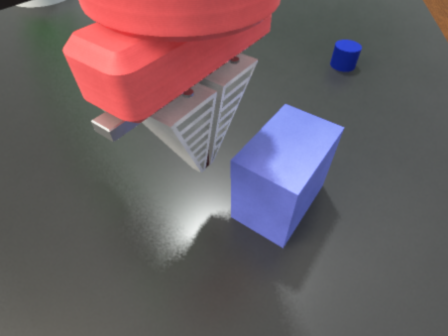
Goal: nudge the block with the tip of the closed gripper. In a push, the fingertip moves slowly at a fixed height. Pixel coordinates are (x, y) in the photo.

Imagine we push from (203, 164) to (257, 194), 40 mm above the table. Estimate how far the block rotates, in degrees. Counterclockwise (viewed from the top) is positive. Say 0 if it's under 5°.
29
